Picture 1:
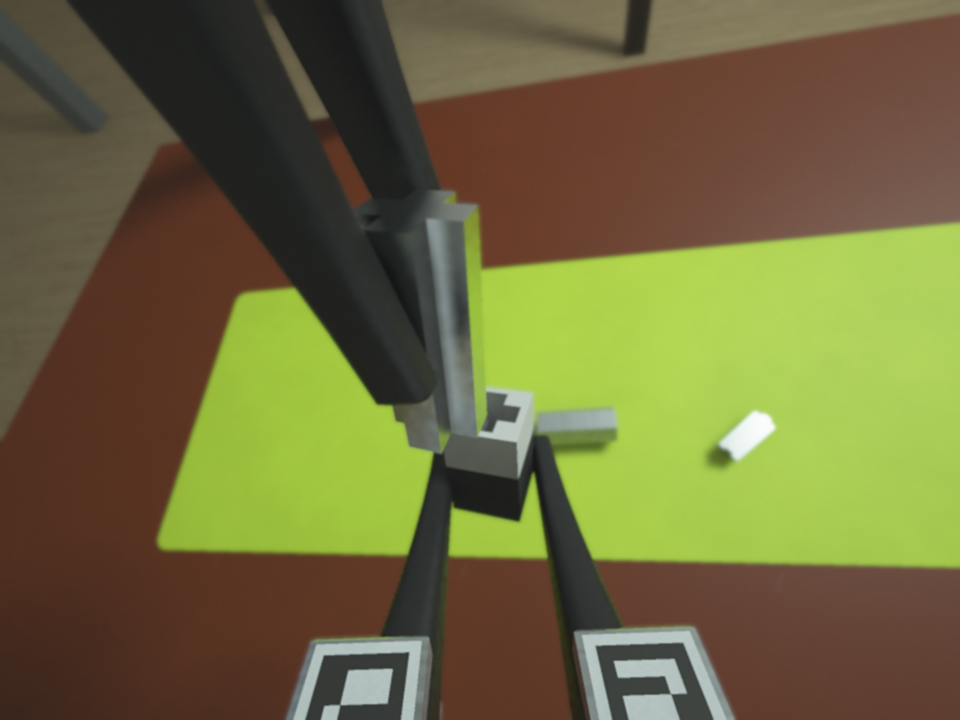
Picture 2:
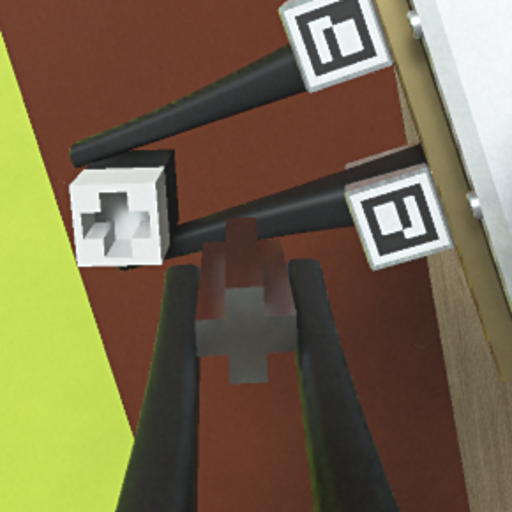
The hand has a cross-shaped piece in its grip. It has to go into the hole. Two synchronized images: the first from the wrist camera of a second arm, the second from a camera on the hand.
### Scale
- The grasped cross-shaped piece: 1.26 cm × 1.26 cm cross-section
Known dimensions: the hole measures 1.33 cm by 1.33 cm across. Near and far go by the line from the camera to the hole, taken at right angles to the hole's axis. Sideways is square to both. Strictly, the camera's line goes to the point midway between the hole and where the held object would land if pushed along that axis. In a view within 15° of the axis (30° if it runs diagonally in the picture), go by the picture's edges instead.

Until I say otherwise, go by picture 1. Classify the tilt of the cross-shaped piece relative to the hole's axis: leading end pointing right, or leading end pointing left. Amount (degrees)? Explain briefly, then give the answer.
Leading end at [441, 418]
30 mm back along its center line: [414, 216]
If it were straight, that would be at [407, 209]
The difference has a component of 7.5 px right
At about 9.35 px/mm, that's 7.5 / 9.35 = 0.8 mm
Its tail end leans asin(0.8 / 30) = 2° that way, so its leading end points left
So: 2° left
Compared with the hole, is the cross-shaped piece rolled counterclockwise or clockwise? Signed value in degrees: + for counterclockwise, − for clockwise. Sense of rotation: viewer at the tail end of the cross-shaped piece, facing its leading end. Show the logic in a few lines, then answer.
Across its leading end, its midline runs from [402, 410] to [482, 426]
Matched to the hole, that would run from [402, 410] to [482, 426]
So it's rolled about 0°
So: 0
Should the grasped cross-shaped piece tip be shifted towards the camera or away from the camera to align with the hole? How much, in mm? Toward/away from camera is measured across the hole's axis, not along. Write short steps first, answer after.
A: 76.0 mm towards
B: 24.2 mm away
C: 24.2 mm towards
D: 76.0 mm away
Picture 1: leading end at [441, 418], hole at [488, 410]
Picture 2: leading end at [242, 254], hole at [115, 225]
Let g be the gap along the axis, d the offset away from picture 1's camera, and s the offset to the right in picture 1
s ≈ -8.4 mm
In picture 1 it looks -0.5 mm out along the axis: 0.77 g + 0.63 d + 0.04 s = -0.5
In picture 2 it looks 20.1 mm across the axis (right is positive): -0.54 d - 0.84 s = 20.1
Solving: g = 19.6 mm, d = -24.2 mm
So: B
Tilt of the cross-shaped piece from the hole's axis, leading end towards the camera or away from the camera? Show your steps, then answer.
If it were straight, the cross-shaped piece would be seen about 50° from end-on
It's seen about 45° from end-on
Its tail end leans 50 - 45 = 5° towards the camera, so its leading end points away from the camera
So: Away
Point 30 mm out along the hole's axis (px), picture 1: [478, 282]
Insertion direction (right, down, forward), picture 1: [0.07, 0.84, 0.54]
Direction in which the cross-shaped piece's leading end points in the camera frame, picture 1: [0.04, 0.79, 0.61]
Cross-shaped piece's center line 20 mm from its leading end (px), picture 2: [244, 302]
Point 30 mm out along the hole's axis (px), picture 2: [73, 293]
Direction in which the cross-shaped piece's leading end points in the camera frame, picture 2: [-0.02, -0.16, 0.99]
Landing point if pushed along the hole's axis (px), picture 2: [248, 214]
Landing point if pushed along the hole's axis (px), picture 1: [455, 504]
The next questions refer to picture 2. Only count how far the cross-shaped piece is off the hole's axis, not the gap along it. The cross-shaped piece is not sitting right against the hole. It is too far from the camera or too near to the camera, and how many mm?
Too near to the camera, by 11.5 mm.
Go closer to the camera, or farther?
Farther.
